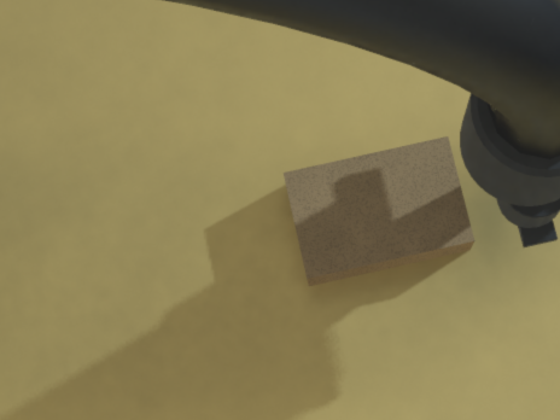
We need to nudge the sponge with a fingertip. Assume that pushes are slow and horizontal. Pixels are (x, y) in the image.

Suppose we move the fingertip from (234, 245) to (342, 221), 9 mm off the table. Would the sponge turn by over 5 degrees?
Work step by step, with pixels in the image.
In the image, it goes mostly right.
The center of mass is at (377, 211).
The push's line passes through the center of mass.
Pushing right, through the center of mass, slides it with almost no turn.
Answer: No
